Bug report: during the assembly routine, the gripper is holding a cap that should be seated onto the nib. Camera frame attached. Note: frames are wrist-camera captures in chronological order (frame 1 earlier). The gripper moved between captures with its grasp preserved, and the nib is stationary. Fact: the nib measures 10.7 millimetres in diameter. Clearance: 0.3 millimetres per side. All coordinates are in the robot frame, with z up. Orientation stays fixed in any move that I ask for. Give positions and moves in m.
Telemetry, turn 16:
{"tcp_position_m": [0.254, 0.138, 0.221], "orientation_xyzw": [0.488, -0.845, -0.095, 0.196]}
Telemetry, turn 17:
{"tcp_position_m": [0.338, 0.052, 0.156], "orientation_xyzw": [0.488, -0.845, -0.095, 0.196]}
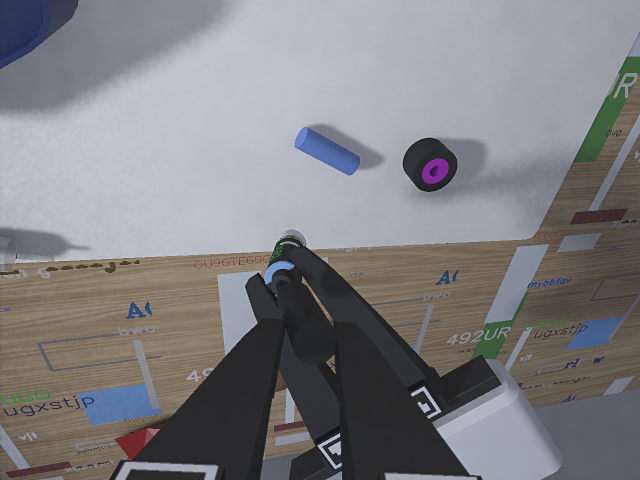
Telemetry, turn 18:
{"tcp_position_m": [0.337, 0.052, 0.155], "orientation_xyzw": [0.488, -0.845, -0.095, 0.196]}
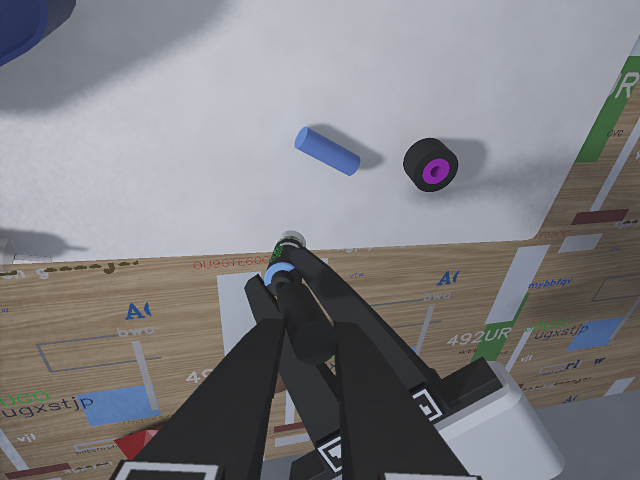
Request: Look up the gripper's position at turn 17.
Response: [0.338, 0.052, 0.156]
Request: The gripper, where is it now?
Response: [0.337, 0.052, 0.155]
